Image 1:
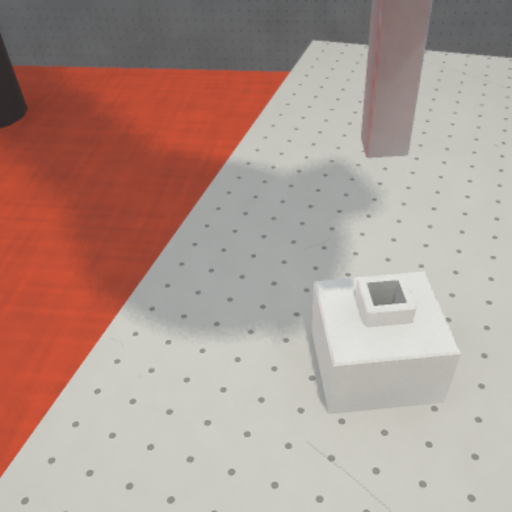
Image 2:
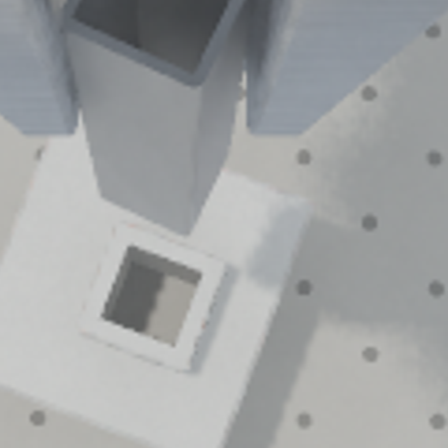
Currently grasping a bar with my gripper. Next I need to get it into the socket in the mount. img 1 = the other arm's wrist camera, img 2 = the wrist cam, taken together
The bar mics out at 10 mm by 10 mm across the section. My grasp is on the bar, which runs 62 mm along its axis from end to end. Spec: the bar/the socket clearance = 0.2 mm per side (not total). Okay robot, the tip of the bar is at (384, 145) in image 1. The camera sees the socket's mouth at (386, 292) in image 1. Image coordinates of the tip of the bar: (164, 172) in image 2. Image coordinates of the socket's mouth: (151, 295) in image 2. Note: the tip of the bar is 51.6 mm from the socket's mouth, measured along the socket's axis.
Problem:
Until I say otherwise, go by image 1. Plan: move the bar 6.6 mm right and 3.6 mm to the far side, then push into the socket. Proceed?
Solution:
No. Roll the bar 4.2 deg counterclockwise, as seen from its upper end. Then make that move, and guide it straight in.

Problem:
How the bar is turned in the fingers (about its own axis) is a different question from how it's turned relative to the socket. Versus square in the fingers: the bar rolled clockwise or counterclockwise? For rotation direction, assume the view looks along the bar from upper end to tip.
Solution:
Clockwise

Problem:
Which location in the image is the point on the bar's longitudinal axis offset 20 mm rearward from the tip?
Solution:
(394, 61)

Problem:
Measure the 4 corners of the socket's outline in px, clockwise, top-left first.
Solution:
(366, 282), (398, 279), (407, 302), (373, 305)

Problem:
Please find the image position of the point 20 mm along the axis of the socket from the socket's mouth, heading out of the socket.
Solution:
(395, 242)

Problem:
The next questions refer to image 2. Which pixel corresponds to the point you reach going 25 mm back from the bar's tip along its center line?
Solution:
(163, 117)

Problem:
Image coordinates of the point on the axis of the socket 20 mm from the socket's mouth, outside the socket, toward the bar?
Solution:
(150, 279)

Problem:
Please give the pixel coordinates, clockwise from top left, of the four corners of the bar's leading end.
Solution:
(140, 106), (231, 148), (188, 239), (96, 196)

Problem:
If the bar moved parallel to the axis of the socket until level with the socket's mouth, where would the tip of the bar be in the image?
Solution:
(164, 238)

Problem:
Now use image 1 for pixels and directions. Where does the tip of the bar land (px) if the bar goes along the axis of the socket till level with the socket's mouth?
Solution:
(363, 297)
